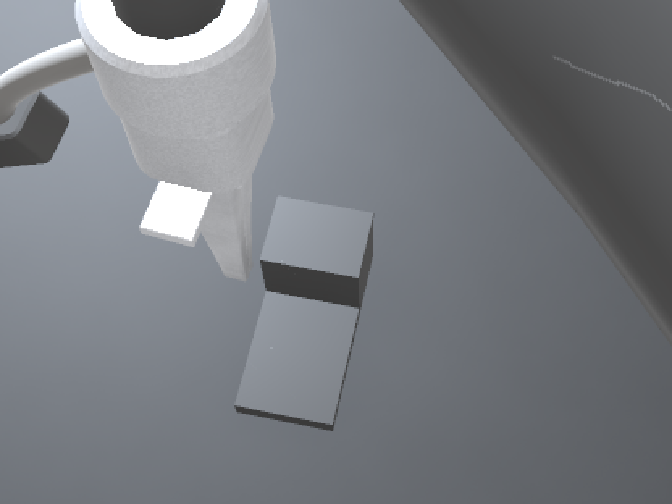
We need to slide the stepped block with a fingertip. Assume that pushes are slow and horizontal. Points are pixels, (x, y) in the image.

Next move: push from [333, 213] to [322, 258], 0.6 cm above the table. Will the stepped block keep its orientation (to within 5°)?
Yes
